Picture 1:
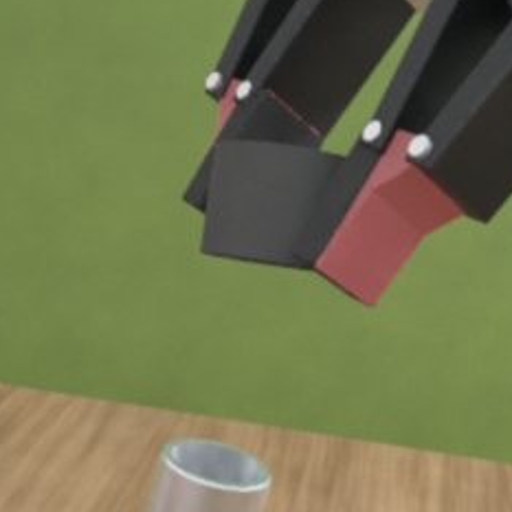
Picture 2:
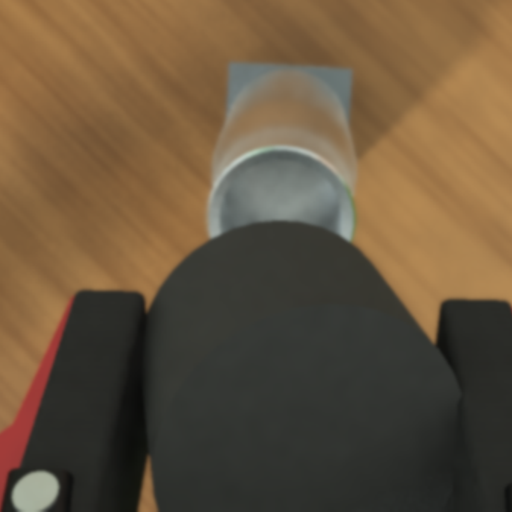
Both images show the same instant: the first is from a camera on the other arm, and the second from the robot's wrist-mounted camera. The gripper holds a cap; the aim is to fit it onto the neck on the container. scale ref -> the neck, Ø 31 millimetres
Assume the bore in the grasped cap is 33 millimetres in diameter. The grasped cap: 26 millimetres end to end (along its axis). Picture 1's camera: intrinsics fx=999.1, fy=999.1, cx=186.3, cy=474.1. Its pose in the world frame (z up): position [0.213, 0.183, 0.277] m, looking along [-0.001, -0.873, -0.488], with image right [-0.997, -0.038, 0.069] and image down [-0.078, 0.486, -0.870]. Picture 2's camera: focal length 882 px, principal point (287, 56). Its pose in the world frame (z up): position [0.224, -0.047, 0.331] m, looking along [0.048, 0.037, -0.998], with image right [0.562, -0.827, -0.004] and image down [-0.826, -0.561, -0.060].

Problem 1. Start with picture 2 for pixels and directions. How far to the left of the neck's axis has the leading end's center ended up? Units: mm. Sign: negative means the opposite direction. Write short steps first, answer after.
Leading end at (270, 342), neck at (280, 220)
Gap along the axis ≈ 55.8 mm
Pushed straight on, it lands at (279, 220)
Its miss has a component of 1.6 px to the left
Scale that way ≈ 4.87 px/mm
Offset = 1.6 / 4.87 = 0.3 mm
Answer: 0.3
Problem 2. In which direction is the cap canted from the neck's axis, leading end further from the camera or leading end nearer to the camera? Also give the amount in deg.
nearer, 2 degrees
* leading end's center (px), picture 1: (272, 264)
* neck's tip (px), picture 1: (217, 462)
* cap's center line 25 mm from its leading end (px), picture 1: (288, 161)
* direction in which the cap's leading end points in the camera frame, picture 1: [-0.15, 0.97, 0.19]
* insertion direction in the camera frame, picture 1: [-0.23, 0.89, 0.39]
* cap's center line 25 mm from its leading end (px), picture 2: (312, 448)
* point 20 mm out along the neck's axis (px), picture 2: (278, 254)
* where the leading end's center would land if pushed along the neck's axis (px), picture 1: (217, 462)
